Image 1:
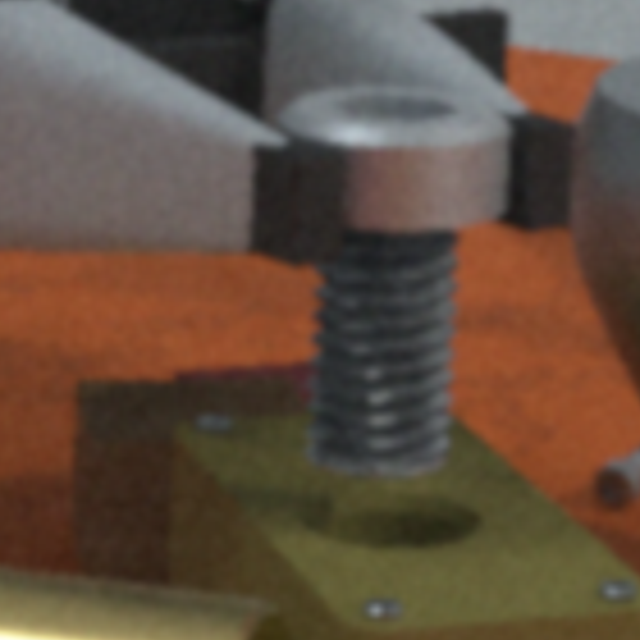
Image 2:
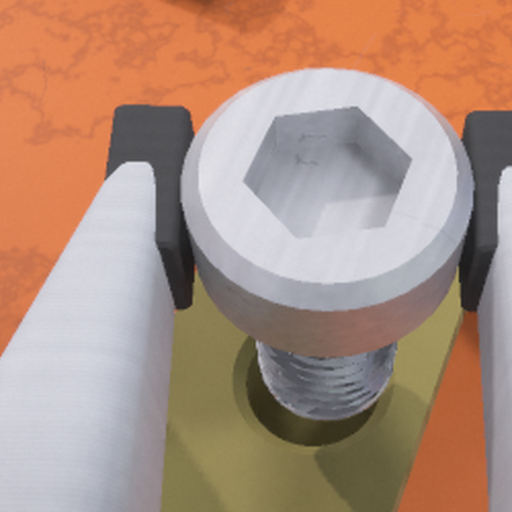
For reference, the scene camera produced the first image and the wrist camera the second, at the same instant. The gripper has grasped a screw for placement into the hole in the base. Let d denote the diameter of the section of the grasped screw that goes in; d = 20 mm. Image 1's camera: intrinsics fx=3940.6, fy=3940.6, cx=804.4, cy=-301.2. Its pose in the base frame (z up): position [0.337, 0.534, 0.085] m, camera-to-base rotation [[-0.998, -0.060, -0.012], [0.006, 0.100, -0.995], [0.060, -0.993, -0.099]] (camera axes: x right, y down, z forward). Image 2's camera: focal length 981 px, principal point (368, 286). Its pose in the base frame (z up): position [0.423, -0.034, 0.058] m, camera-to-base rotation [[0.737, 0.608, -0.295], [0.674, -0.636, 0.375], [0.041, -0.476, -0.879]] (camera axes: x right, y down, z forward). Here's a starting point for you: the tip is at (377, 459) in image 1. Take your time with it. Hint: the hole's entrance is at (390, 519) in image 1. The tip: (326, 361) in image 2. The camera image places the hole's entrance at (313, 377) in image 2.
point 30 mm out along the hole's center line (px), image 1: (401, 305)
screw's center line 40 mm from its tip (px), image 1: (391, 171)
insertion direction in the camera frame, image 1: [-0.06, 0.99, 0.10]
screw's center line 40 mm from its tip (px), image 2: (328, 215)
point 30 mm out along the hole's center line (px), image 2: (311, 285)
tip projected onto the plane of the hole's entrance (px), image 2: (326, 383)
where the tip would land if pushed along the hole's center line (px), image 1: (373, 520)
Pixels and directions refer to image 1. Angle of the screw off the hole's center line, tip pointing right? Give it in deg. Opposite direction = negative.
0
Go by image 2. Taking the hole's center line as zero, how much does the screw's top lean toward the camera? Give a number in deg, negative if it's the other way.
0
